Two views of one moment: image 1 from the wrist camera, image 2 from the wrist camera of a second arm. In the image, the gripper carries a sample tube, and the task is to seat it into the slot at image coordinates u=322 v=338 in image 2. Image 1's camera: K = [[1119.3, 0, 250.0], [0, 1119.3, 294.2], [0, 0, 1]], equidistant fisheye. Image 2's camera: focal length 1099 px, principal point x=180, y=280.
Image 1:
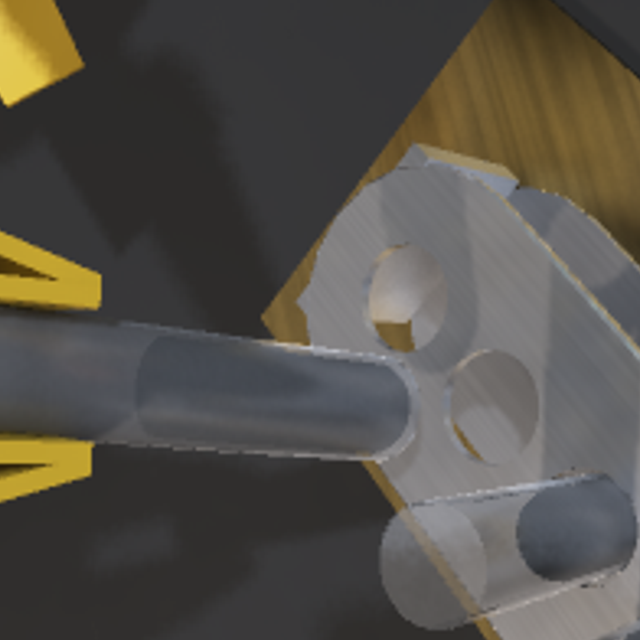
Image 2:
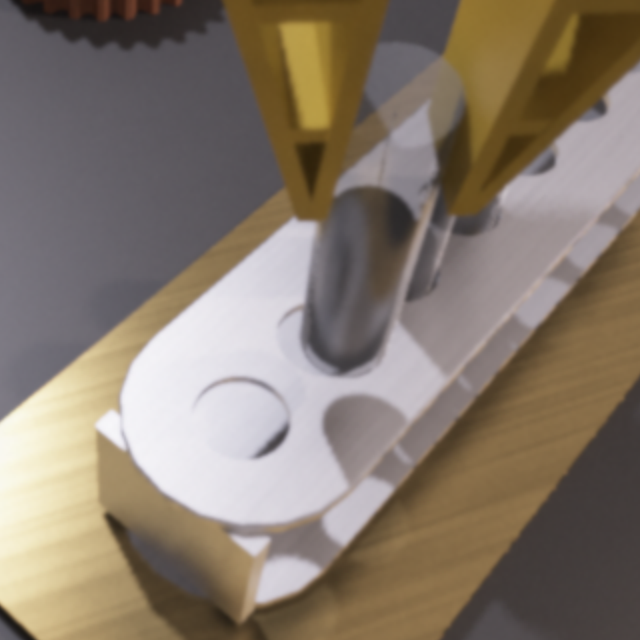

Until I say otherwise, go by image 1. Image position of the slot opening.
x=489, y=407

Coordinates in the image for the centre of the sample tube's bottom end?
x=388, y=409

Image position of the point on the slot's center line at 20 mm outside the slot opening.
x=377, y=412

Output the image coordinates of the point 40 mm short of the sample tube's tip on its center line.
x=43, y=373

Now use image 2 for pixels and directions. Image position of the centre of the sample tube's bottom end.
x=343, y=340

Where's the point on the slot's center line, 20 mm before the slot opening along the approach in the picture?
x=346, y=240

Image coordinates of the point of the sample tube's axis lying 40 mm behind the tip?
x=384, y=158

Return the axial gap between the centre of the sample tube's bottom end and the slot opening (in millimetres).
9.1 mm

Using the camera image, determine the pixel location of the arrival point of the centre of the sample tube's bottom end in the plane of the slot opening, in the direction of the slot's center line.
x=332, y=381

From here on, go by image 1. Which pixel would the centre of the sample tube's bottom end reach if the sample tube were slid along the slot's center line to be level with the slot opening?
x=437, y=407

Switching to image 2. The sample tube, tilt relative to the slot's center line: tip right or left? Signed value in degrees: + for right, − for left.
1

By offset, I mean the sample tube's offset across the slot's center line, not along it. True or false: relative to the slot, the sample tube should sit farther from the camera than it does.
True

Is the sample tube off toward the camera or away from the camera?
toward the camera

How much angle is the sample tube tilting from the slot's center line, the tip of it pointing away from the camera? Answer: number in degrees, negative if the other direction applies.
12

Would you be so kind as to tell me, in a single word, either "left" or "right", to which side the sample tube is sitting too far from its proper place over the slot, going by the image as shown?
right

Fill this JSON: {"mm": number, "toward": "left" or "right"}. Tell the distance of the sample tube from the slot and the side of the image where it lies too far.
{"mm": 2.6, "toward": "right"}

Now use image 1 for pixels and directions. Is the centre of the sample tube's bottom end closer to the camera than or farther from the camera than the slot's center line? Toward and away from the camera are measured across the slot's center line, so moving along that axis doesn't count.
farther
